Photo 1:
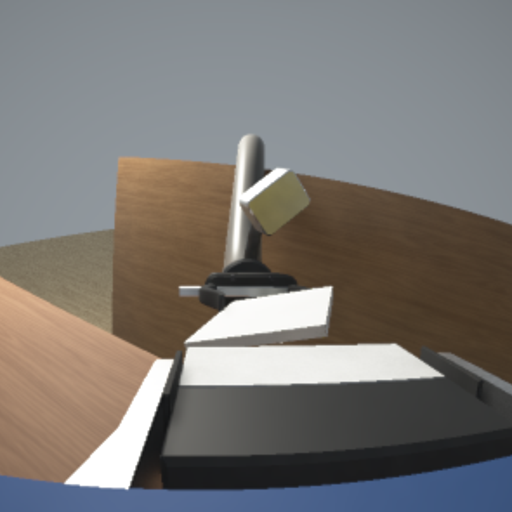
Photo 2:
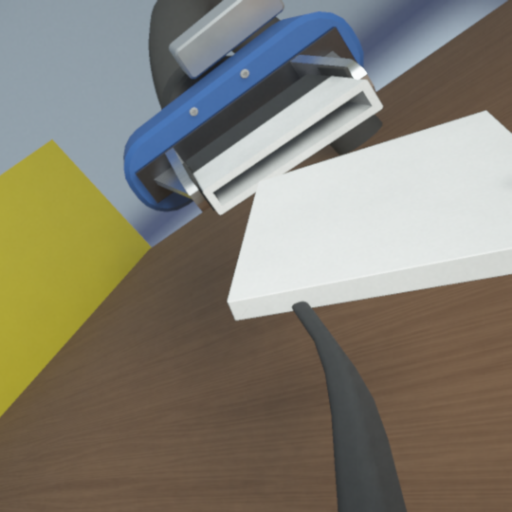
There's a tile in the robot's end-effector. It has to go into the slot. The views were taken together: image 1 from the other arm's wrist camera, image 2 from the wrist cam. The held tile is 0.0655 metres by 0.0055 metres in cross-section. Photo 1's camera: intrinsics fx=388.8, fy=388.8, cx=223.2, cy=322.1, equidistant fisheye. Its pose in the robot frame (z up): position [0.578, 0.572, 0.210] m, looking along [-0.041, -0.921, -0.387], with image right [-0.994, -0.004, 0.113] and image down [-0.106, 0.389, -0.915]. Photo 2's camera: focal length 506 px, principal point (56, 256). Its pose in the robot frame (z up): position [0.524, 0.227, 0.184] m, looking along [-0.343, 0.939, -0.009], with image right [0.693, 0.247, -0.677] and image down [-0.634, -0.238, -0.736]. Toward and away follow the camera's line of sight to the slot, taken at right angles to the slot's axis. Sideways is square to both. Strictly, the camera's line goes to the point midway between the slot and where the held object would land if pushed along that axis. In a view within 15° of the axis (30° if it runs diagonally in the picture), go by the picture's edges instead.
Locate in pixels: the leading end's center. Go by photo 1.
(252, 340)

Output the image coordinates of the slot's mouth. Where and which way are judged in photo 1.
(297, 365)

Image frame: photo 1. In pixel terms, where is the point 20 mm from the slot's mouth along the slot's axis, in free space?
(286, 348)

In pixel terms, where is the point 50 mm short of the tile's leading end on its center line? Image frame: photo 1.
(272, 311)

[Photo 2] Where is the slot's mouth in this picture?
(288, 151)

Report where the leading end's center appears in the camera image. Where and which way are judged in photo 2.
(362, 157)

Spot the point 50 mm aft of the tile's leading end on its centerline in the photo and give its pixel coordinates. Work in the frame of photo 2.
(376, 219)

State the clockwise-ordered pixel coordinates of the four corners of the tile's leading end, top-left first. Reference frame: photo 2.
(258, 181), (486, 110), (489, 127), (264, 195)

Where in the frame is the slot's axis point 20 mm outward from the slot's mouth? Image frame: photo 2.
(304, 160)

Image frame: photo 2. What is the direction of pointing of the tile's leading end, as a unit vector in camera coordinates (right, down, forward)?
[0.41, -0.47, 0.79]

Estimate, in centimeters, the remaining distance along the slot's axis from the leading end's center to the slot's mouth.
4.2 cm

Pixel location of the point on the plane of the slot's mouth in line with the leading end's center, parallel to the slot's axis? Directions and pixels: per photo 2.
(317, 138)

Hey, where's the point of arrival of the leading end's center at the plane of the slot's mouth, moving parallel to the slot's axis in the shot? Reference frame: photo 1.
(262, 372)

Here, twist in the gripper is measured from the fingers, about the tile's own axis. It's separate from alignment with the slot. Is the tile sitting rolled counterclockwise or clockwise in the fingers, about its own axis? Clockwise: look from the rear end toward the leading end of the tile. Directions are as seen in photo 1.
Clockwise

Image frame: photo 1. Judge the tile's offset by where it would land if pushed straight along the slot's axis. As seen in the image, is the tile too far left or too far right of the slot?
Too far left

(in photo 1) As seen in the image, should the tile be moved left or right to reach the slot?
Right

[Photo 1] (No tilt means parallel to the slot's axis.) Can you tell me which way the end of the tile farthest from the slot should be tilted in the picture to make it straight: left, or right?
Left

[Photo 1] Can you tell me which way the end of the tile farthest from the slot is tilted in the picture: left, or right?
Right

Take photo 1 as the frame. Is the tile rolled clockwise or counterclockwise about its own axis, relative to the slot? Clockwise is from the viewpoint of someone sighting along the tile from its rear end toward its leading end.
Clockwise

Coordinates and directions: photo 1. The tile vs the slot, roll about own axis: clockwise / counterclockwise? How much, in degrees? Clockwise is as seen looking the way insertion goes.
Clockwise, 12°
